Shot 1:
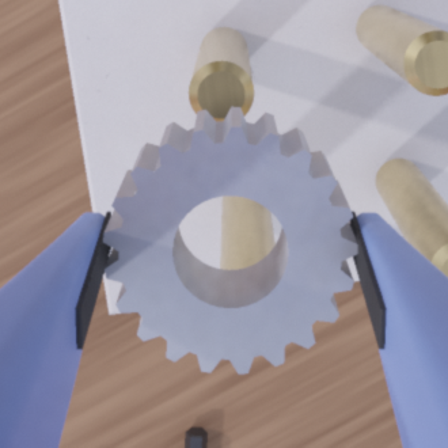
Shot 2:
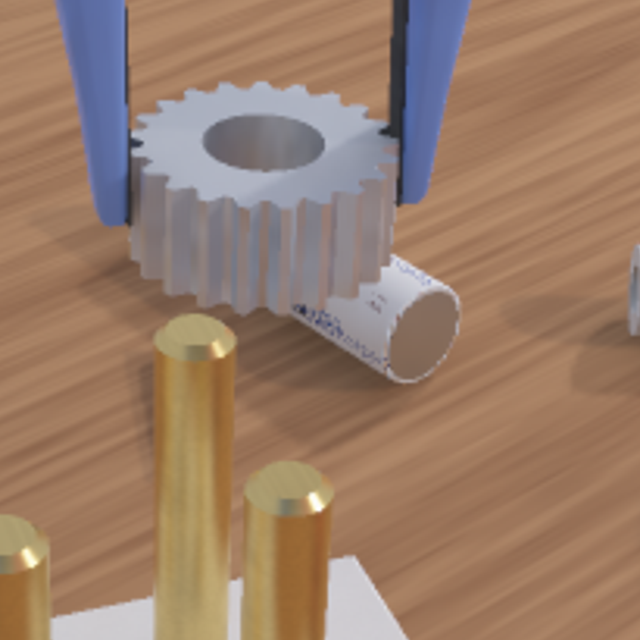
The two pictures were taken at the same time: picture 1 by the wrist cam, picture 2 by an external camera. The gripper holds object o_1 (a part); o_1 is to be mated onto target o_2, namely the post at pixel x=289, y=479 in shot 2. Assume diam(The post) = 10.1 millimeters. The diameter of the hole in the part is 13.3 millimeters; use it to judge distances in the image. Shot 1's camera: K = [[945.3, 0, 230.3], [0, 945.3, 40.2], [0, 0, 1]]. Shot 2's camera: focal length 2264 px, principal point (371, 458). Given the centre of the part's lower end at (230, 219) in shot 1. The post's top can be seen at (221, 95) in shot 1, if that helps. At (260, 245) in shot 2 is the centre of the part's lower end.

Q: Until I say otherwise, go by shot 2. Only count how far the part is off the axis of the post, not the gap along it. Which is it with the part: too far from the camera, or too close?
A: Too far from the camera, 11.6 mm.
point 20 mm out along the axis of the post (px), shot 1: (219, 120)
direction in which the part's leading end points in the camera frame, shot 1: [0.00, -0.11, 0.99]
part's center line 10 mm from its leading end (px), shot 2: (262, 165)
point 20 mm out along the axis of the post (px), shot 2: (296, 327)
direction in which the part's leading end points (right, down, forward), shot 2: [-0.06, 0.82, 0.57]
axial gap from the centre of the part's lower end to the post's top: 23.2 mm
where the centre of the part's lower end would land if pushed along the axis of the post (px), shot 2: (254, 419)
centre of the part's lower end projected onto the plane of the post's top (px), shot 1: (230, 174)
